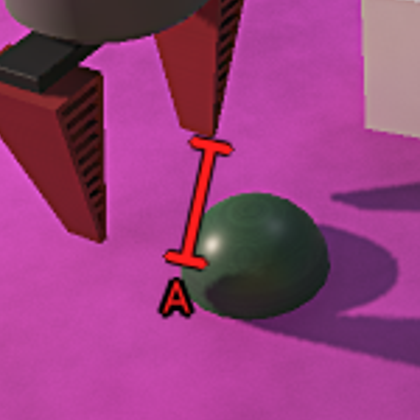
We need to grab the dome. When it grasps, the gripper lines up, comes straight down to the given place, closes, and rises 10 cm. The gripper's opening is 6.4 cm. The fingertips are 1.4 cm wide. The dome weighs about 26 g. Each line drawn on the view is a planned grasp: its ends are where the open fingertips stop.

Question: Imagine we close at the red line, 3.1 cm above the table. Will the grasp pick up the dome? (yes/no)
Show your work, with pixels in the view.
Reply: Open fingertips: (185, 259) and (211, 145)
Way in: clear.
Between the pads: nothing. They close 0.6 cm short of it.
Answer: no
